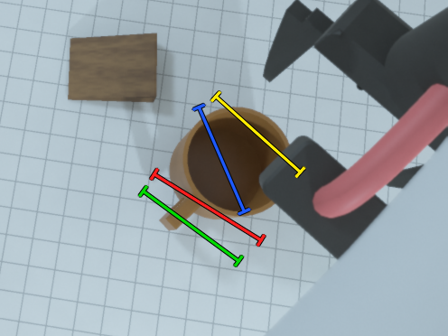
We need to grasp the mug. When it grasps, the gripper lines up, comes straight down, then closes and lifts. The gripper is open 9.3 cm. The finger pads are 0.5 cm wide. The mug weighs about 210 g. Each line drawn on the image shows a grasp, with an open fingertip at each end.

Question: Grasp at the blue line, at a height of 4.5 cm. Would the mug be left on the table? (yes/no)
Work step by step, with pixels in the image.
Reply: Open fingertips: (198, 107) and (244, 211)
Way in: a finger hits the mug at (259, 212).
Answer: yes
